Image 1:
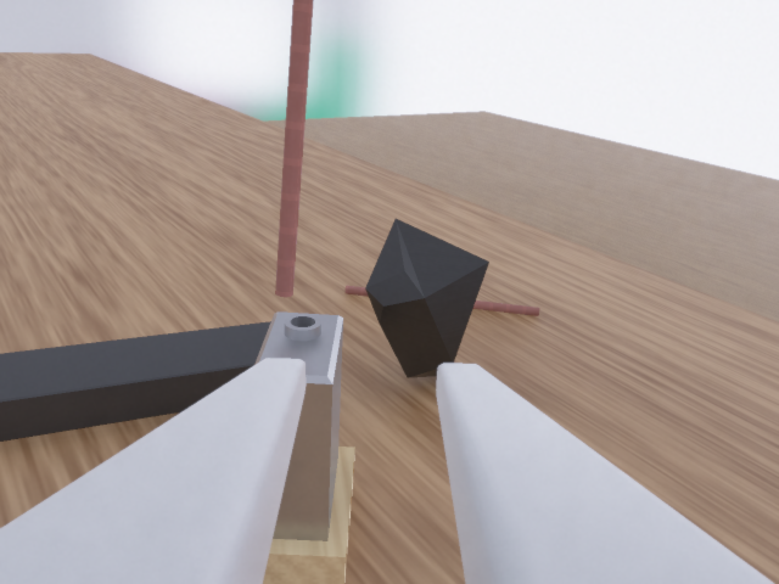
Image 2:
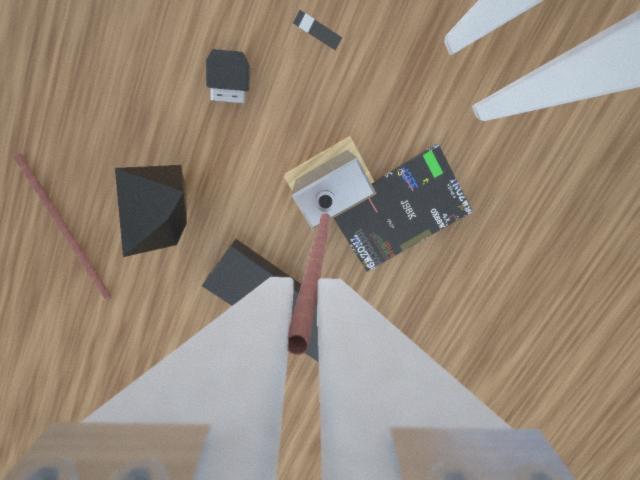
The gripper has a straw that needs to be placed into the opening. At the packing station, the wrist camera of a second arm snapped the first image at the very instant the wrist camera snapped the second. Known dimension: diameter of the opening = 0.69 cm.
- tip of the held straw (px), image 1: (284, 294)
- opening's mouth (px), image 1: (302, 321)
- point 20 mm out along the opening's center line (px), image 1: (303, 254)
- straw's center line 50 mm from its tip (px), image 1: (296, 107)
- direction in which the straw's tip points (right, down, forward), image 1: [-0.12, 0.93, 0.34]
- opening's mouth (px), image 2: (325, 201)
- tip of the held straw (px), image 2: (325, 218)
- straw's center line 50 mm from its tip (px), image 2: (317, 251)
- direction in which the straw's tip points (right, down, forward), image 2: [0.07, -0.29, 0.95]
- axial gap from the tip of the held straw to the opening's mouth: 7 mm
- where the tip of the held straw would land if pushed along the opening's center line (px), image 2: (325, 214)
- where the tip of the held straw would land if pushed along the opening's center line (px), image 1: (284, 315)
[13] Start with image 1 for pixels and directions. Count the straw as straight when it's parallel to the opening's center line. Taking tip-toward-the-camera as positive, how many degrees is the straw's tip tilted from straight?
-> 4 degrees
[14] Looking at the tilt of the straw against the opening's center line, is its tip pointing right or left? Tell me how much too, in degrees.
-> left, 4°
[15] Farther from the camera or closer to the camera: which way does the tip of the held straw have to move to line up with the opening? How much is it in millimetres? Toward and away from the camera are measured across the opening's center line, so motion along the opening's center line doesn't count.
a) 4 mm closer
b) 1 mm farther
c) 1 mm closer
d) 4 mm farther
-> a
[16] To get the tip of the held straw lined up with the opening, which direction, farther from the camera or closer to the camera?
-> closer
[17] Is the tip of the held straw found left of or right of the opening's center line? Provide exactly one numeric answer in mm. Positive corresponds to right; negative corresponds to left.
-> -5
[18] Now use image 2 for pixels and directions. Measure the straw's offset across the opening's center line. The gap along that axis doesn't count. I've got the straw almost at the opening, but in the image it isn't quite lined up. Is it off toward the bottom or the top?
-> bottom
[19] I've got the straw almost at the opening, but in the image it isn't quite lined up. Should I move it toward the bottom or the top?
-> top
